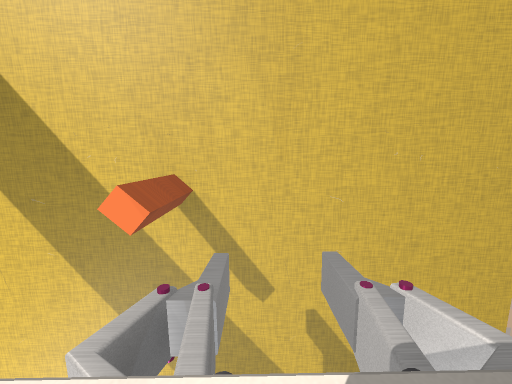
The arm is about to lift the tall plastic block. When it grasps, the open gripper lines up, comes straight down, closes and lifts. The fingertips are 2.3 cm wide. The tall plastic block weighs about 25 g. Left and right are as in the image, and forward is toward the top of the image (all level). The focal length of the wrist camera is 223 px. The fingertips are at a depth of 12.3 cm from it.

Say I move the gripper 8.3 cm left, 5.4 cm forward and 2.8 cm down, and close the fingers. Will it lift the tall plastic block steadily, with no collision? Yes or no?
No

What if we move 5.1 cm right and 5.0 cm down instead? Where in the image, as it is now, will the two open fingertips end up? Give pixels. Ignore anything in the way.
(301, 239) and (367, 238)

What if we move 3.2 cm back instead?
(230, 325) and (319, 323)
